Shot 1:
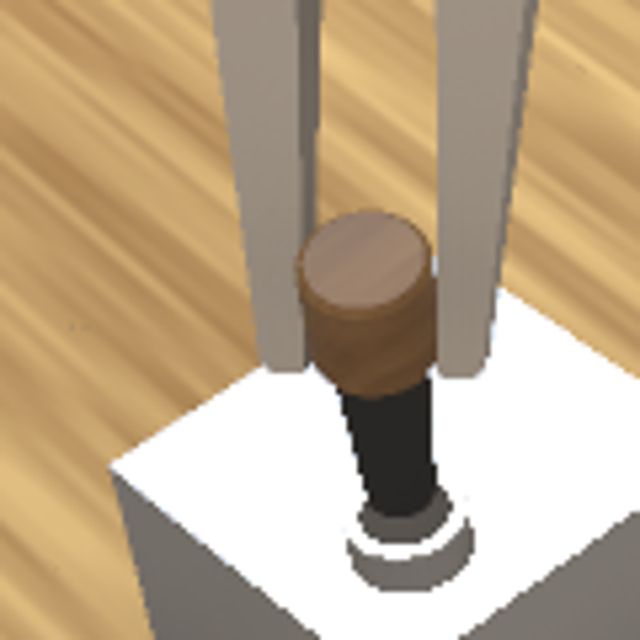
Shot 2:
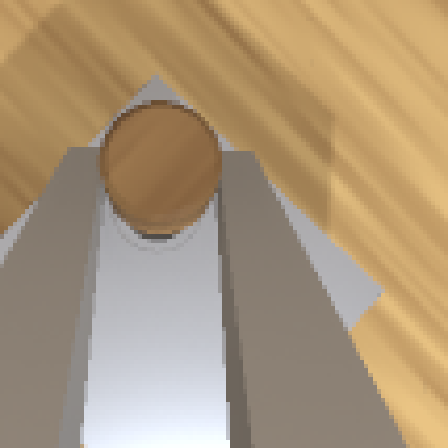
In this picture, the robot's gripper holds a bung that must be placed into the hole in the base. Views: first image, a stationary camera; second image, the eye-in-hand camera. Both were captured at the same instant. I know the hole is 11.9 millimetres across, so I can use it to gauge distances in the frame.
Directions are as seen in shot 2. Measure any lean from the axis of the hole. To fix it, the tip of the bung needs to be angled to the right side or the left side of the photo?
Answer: It needs to be angled to the left side.
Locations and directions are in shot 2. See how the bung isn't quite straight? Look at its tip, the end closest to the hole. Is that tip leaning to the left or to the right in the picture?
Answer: Right
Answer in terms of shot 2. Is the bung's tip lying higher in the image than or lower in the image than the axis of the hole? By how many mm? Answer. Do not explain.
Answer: 0.0 mm
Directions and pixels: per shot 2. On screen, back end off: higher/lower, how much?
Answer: Higher, 11°
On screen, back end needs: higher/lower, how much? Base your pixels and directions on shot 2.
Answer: Lower, 11°
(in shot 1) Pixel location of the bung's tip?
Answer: [400, 487]
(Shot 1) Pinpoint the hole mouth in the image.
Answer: [405, 512]
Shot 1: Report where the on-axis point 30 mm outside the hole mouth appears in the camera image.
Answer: [371, 335]
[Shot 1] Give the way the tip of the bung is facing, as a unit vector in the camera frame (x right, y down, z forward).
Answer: [-0.03, 0.65, 0.76]
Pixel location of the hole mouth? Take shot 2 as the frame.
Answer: [157, 206]
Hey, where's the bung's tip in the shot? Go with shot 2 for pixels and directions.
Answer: [159, 207]
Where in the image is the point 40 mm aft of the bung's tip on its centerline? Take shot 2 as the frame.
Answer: [160, 167]
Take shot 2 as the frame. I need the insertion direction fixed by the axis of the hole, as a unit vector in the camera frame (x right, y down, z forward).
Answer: [-0.08, 0.03, 1.00]
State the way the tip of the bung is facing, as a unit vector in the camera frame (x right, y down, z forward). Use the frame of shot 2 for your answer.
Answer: [-0.01, 0.21, 0.98]
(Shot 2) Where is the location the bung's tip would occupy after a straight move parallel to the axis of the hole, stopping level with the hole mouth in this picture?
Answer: [158, 206]
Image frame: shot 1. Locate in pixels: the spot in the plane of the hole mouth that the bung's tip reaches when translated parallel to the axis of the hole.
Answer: [405, 512]
